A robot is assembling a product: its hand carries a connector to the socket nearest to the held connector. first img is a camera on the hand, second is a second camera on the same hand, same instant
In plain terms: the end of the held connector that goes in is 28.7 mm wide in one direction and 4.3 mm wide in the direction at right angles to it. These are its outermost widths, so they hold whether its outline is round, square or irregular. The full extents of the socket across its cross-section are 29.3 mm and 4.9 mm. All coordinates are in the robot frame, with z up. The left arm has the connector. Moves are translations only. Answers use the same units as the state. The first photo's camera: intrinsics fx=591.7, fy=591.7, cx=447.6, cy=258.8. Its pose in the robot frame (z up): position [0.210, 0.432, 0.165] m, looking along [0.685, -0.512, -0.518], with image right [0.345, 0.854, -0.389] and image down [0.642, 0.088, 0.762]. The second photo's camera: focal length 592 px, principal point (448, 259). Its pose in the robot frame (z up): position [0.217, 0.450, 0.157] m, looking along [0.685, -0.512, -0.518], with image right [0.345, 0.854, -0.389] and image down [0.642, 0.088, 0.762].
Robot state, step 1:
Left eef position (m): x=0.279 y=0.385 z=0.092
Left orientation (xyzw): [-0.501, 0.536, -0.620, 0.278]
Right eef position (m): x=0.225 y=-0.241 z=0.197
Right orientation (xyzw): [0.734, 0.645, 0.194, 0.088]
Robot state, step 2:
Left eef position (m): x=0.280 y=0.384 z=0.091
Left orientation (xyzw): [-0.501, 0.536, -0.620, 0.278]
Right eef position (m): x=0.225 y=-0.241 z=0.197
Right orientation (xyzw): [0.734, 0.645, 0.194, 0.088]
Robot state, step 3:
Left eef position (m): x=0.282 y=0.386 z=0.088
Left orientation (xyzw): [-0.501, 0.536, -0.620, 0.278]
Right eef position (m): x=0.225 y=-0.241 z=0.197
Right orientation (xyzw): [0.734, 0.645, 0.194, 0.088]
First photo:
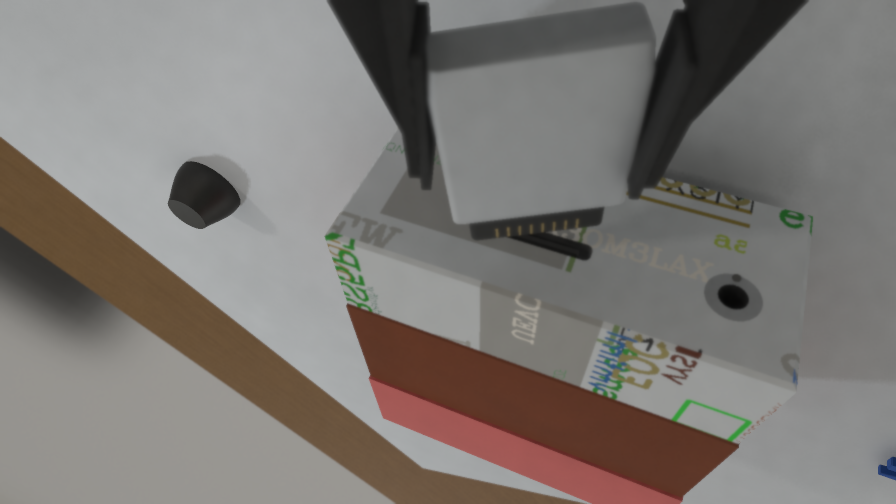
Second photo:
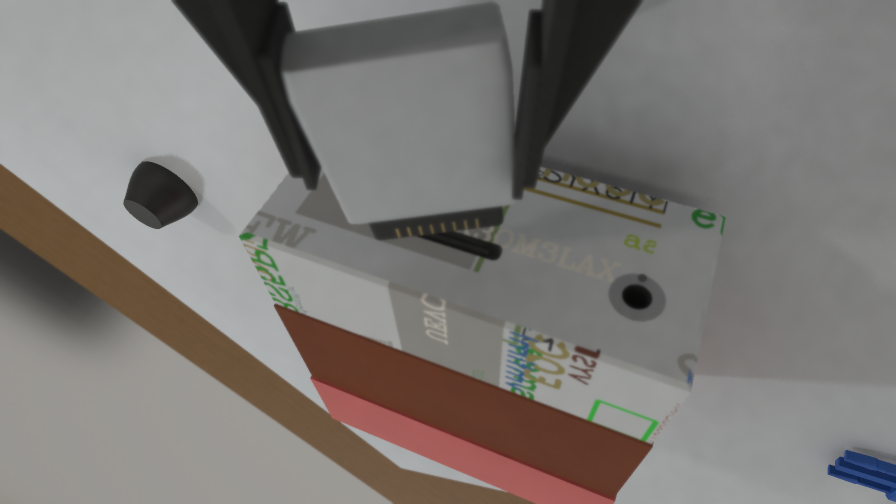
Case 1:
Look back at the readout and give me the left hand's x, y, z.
x=0.282 y=0.386 z=0.088
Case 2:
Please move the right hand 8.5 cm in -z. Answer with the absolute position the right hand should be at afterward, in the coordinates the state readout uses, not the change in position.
x=0.225 y=-0.241 z=0.112
